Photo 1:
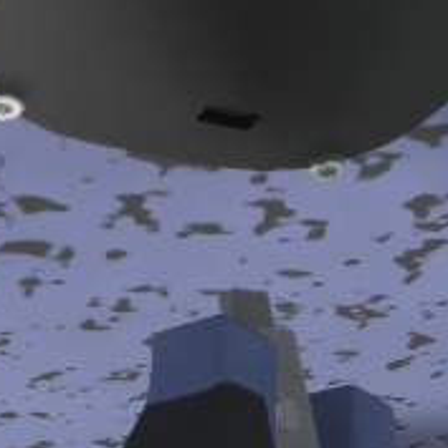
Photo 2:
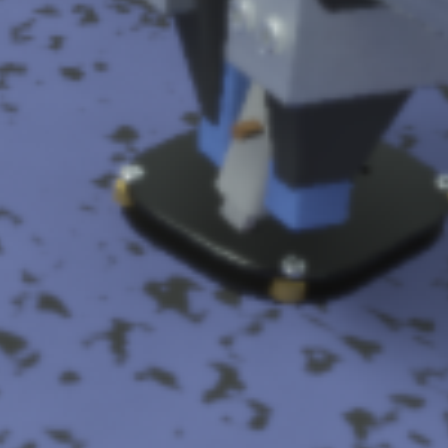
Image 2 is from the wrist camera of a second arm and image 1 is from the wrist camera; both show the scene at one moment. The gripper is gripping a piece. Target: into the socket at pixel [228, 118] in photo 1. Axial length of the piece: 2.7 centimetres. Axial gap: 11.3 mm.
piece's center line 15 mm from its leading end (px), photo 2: [264, 144]

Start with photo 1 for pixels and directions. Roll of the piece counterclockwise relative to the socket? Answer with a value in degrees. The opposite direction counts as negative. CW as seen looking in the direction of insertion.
-9
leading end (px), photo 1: [242, 293]
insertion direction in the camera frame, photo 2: [-0.05, 0.82, 0.57]
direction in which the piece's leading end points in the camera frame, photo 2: [-0.12, 0.75, 0.65]
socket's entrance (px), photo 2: [240, 222]
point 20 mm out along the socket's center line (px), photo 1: [243, 312]
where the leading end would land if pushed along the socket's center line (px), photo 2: [222, 278]

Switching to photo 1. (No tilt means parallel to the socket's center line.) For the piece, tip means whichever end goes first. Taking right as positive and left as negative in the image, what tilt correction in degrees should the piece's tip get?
6°
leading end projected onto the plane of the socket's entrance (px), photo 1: [235, 200]
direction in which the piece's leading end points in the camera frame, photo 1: [-0.18, -0.83, 0.53]
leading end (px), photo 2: [236, 220]
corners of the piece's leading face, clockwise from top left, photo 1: [216, 296], [230, 288], [268, 290], [255, 298]
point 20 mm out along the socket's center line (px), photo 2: [264, 121]

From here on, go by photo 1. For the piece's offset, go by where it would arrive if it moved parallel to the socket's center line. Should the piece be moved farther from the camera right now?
No

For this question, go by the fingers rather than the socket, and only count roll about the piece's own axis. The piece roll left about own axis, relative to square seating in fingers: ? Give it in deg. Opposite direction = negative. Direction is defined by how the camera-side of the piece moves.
16

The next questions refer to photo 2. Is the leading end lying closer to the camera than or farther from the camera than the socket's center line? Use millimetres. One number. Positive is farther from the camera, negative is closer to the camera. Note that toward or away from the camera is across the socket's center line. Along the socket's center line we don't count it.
-18
